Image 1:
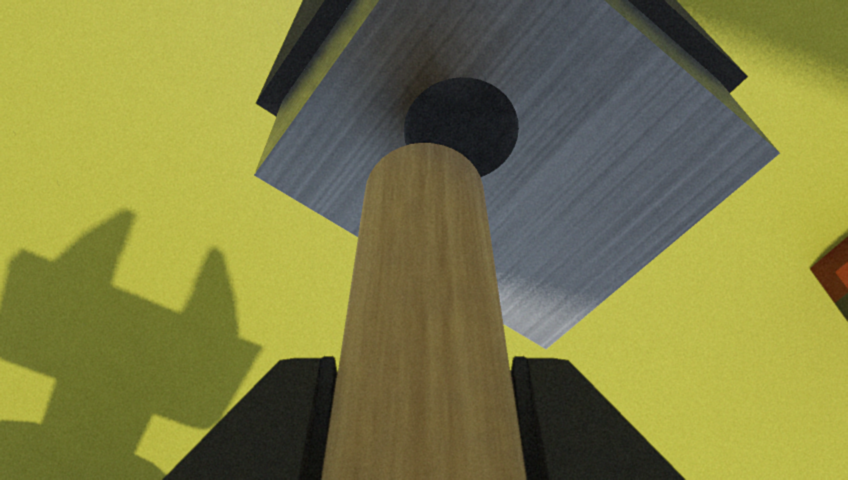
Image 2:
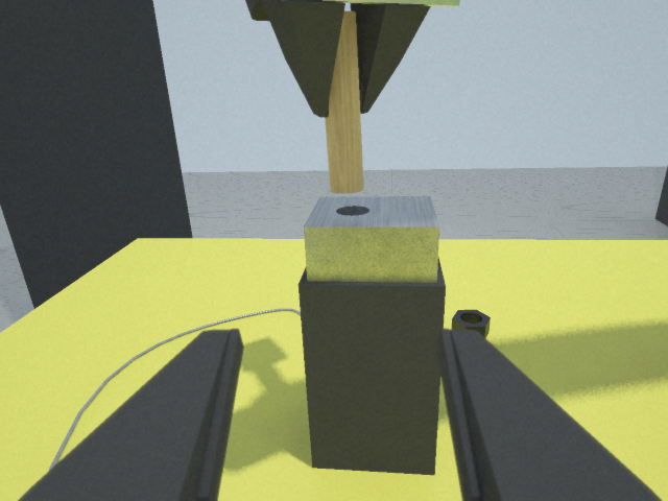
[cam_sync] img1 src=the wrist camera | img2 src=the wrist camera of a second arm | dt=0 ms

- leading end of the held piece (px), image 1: (424, 197)
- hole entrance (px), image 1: (461, 131)
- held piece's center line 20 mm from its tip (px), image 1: (424, 292)
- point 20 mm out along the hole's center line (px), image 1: (468, 211)
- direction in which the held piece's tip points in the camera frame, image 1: [0.00, -0.54, 0.84]
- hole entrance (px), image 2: (352, 210)
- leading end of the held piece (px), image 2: (347, 190)
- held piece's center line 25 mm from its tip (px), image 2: (343, 132)
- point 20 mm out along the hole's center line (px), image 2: (351, 168)
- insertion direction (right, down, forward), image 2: [0.04, 0.92, 0.38]
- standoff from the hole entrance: 11.4 mm
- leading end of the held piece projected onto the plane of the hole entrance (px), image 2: (347, 214)
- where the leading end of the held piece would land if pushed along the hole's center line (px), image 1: (424, 154)
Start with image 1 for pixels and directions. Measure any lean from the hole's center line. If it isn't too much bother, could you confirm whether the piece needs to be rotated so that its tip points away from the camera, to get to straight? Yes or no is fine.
No
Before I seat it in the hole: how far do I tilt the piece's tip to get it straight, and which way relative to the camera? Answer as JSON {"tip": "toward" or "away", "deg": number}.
{"tip": "toward", "deg": 3}
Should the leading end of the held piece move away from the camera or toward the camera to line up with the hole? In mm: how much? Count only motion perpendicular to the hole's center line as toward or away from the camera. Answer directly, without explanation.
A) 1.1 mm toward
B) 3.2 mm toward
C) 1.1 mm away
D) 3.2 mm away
B
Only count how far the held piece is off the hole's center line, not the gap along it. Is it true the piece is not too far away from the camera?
No
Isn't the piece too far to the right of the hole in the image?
No
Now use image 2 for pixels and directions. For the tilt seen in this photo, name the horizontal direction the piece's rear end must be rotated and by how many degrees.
Right, 2°
